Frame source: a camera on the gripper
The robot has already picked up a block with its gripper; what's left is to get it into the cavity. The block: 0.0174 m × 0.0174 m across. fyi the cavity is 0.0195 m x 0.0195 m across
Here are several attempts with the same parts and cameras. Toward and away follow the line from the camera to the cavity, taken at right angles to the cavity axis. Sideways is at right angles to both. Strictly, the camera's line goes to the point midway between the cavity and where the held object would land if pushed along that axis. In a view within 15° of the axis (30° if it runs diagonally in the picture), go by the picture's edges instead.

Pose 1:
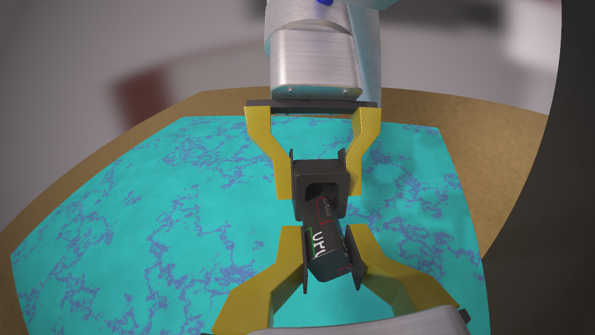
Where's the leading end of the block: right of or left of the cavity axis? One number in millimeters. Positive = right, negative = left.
-4

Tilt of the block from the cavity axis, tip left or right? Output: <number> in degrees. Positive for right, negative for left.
4

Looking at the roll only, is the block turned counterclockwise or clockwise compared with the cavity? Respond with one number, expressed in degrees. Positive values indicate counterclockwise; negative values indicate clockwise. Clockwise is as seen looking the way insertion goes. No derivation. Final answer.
29

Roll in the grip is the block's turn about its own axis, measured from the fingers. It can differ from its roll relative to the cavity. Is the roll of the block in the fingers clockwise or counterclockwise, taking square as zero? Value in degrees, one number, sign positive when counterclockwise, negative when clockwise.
29

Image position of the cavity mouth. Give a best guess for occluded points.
(322, 198)

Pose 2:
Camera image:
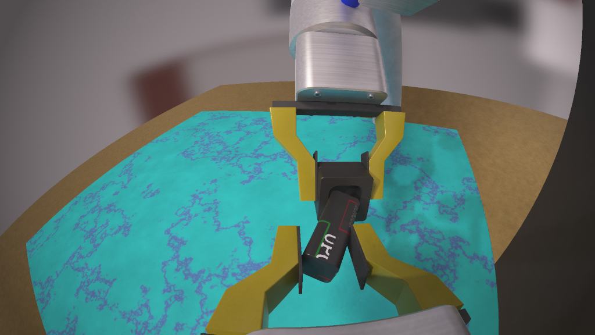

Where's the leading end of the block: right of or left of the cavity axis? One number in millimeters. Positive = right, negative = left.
-2

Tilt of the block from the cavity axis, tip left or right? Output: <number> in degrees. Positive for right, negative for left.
26

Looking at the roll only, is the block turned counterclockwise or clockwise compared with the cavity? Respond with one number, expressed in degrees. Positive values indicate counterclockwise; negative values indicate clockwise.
-14

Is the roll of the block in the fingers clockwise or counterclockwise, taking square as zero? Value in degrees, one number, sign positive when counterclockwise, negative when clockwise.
-12

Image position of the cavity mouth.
(345, 201)

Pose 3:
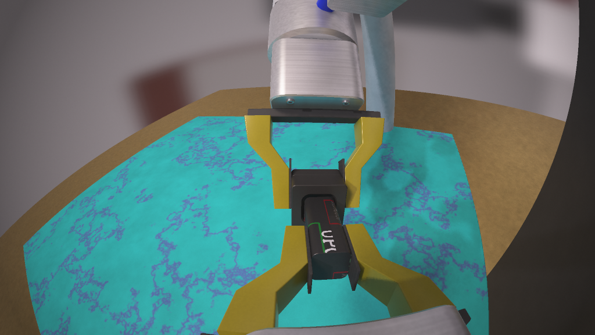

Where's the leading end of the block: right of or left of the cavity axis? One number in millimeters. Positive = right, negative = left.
0

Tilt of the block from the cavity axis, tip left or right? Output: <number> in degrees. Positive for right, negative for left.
0

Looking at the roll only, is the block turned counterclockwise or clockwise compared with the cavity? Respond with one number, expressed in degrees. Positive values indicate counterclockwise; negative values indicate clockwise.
0

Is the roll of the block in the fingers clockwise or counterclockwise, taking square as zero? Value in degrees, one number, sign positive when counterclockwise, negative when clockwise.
0

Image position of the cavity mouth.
(318, 209)

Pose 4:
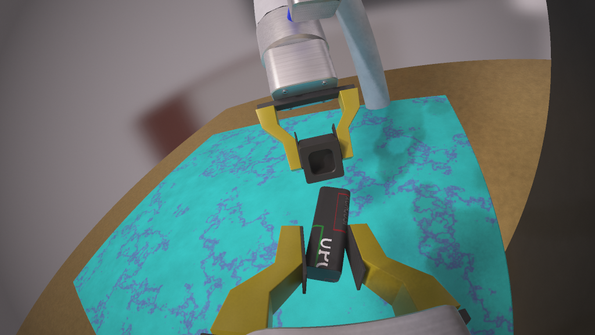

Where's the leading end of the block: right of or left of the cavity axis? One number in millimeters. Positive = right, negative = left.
-1

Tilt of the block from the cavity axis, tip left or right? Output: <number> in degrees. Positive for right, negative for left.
21

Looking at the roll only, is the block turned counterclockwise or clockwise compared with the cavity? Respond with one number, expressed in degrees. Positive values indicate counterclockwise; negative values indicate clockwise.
-13

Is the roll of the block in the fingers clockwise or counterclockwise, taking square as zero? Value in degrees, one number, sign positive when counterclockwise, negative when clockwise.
3

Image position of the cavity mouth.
(322, 162)

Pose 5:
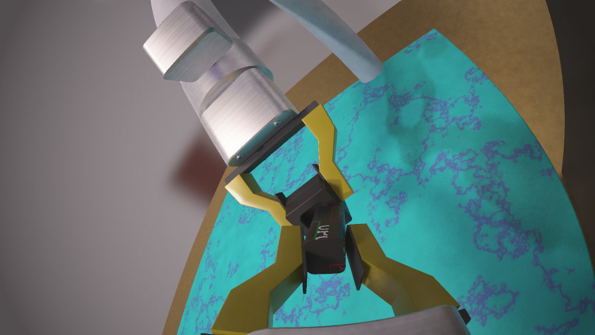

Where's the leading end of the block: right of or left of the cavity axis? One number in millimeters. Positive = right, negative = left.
7

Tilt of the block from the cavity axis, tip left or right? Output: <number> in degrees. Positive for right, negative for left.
9

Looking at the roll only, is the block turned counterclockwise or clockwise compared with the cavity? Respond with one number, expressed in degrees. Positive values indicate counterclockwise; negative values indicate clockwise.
-32

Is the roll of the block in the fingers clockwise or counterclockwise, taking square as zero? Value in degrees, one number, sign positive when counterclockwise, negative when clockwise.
8

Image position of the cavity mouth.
(319, 219)

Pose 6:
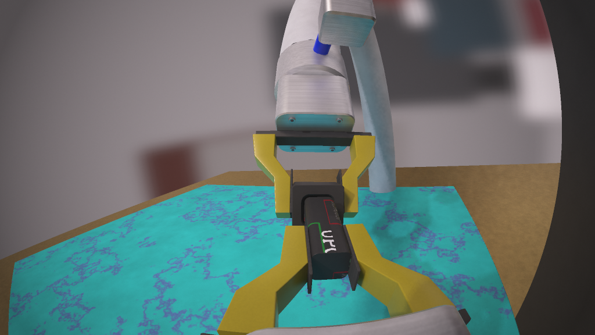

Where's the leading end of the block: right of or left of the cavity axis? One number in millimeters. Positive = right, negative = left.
0

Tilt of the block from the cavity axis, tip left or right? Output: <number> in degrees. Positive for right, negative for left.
-2

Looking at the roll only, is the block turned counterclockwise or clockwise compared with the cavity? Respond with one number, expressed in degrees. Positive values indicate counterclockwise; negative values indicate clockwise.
0

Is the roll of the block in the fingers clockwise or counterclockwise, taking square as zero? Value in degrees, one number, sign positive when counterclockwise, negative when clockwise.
0

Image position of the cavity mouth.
(318, 211)

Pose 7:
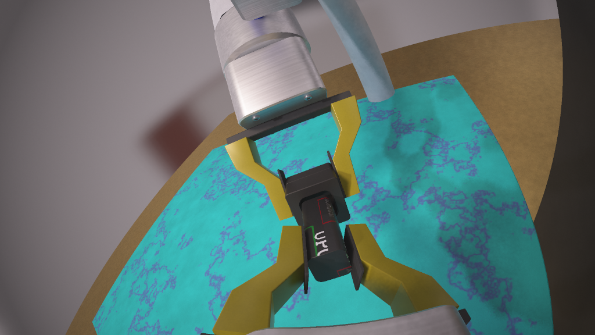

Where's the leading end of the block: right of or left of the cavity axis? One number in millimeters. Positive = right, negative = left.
-1

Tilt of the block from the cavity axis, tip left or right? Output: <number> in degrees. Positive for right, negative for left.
0

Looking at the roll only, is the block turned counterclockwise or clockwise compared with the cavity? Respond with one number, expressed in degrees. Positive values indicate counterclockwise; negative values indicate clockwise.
0

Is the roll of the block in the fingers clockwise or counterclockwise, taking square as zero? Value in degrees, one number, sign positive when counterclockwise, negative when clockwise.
22

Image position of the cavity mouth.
(319, 208)

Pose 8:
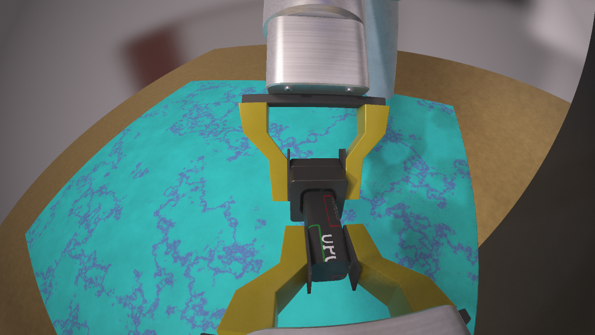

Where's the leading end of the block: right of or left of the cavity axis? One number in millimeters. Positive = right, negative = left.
0

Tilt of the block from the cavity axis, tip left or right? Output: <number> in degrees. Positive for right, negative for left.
0

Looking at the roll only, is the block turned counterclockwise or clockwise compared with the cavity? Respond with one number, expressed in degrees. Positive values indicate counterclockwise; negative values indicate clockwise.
0

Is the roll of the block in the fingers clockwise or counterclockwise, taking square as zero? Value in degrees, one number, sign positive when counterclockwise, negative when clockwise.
0

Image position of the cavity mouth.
(318, 202)
